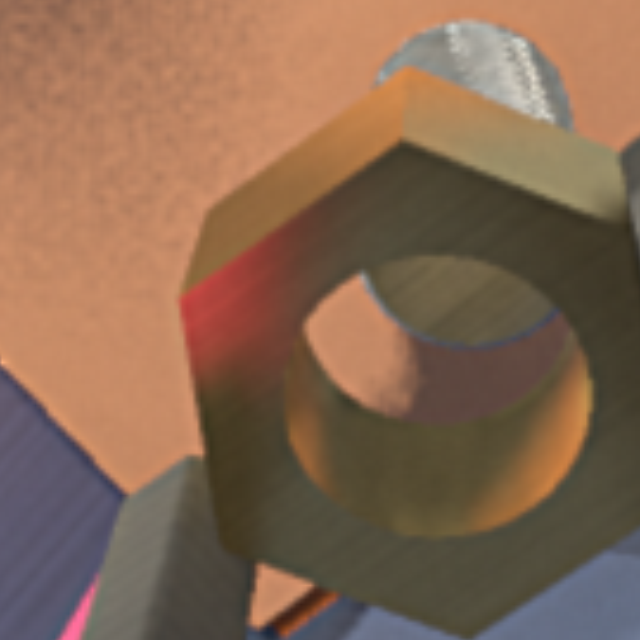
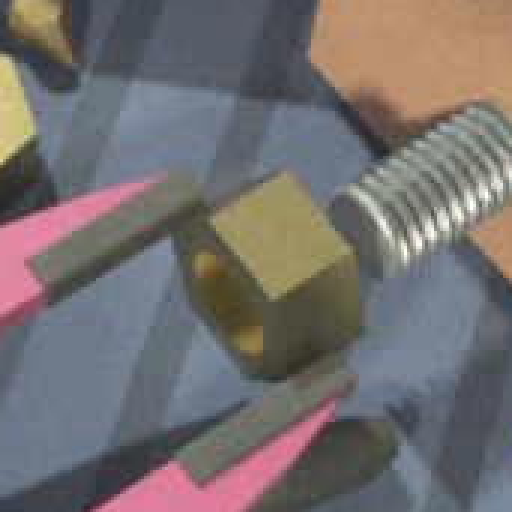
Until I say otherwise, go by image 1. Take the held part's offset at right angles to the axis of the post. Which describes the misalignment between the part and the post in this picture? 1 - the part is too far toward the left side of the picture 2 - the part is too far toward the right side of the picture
1

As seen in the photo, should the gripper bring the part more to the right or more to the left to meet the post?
It should bring it more to the right.

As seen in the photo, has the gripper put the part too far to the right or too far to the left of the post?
It has put it too far to the left.
